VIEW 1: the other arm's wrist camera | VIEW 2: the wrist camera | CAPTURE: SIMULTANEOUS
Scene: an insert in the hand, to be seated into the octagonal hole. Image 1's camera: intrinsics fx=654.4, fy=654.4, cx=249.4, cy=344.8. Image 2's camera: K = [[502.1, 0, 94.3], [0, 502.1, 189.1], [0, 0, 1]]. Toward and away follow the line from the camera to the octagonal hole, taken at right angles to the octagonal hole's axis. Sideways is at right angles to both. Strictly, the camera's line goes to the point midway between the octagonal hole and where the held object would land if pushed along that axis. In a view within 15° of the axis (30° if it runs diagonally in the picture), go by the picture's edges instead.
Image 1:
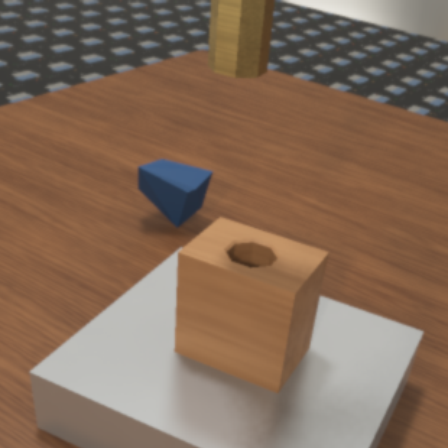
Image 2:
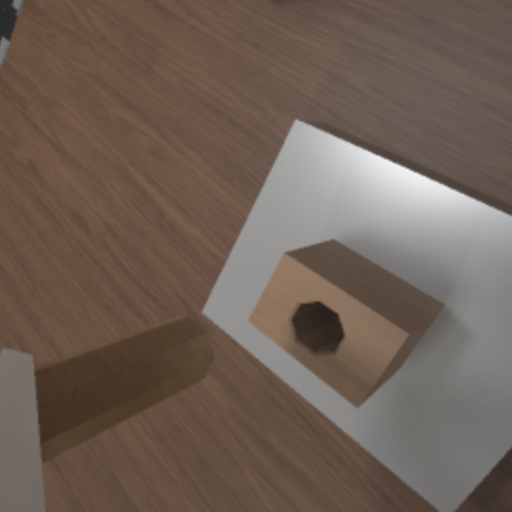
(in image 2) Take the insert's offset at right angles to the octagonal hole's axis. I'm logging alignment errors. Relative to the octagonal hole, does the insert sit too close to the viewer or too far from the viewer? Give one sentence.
It sits too far from the viewer.

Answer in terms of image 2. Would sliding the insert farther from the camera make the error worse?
Yes

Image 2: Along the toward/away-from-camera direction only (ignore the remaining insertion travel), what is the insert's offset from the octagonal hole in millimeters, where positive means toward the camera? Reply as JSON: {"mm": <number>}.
{"mm": -6}

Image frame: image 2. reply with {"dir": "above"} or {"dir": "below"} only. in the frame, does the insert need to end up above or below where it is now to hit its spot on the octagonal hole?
{"dir": "below"}

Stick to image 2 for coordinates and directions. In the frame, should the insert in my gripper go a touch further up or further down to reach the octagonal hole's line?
down

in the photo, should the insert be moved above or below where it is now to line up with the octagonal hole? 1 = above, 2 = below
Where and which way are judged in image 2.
2
